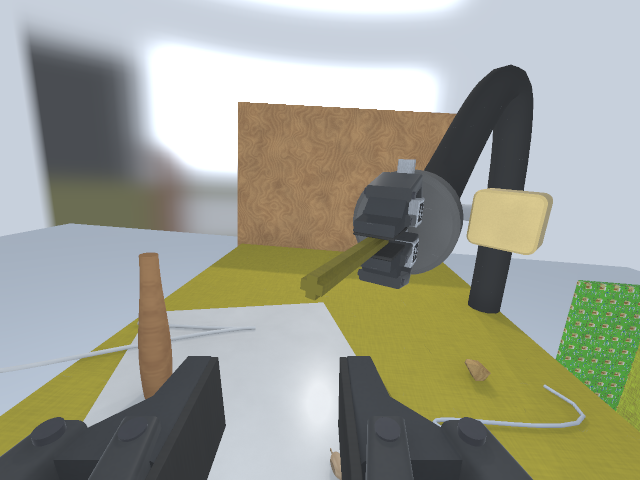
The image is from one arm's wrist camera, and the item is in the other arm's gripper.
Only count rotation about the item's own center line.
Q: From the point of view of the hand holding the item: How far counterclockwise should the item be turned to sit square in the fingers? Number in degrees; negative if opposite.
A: -5

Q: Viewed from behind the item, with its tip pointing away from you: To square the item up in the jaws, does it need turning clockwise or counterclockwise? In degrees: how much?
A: clockwise, 5 degrees
